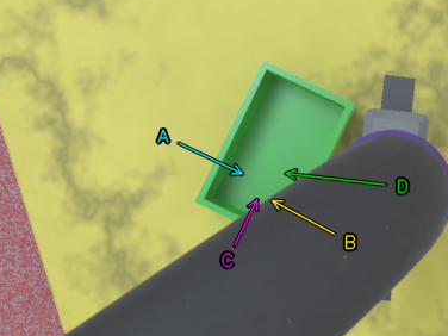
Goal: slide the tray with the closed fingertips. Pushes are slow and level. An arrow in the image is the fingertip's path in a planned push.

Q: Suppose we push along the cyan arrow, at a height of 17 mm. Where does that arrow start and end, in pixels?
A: From (178, 143) to (241, 173)

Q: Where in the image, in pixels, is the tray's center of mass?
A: (278, 153)

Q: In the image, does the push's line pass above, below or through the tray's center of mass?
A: Below it

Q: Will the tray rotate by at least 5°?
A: Yes
